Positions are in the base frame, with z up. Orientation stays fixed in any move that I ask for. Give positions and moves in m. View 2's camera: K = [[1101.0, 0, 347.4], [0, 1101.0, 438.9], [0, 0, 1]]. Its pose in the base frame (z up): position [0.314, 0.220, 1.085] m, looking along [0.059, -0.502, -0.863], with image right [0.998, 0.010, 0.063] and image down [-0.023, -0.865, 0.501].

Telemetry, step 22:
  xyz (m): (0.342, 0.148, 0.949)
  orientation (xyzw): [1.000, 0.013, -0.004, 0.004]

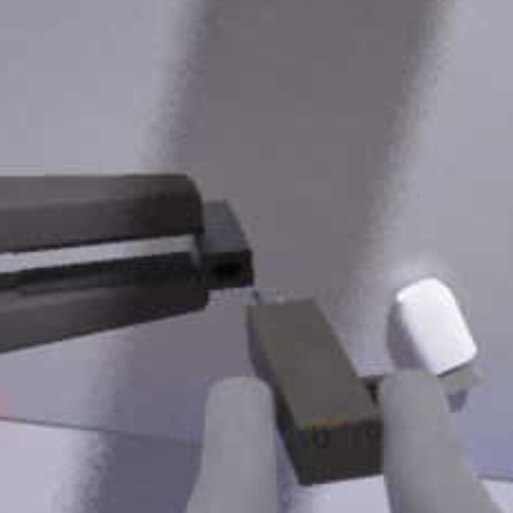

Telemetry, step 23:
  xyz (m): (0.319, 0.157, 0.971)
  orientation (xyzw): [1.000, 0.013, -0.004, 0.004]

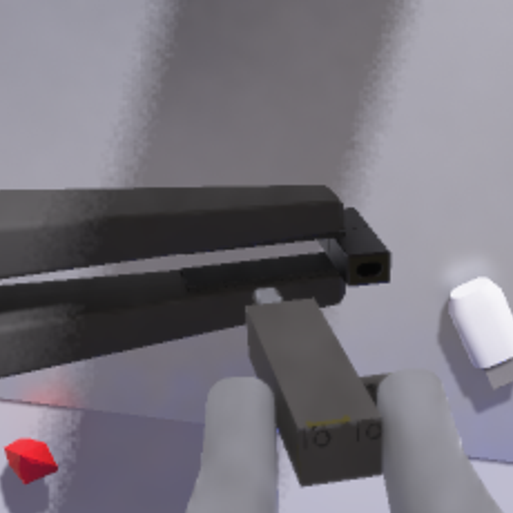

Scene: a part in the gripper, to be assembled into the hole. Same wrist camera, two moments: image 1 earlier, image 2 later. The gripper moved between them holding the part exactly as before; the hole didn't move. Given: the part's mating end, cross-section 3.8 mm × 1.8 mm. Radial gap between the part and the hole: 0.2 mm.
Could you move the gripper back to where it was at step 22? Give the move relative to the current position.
(0.023, -0.009, -0.022)
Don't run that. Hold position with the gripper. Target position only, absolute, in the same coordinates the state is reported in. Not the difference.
(0.319, 0.157, 0.971)
